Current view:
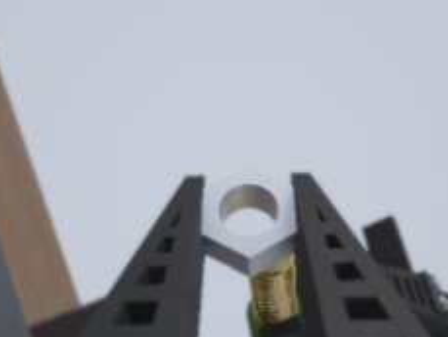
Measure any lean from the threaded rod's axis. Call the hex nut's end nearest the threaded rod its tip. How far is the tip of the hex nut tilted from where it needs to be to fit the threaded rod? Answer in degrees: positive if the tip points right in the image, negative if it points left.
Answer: -3°
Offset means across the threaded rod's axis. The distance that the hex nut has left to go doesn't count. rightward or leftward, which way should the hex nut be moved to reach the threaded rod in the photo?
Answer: rightward
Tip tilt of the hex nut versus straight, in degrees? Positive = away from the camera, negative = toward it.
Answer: +9°
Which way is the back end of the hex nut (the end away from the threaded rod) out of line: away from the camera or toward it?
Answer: Toward it
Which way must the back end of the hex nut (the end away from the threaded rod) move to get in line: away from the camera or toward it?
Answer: Away from the camera
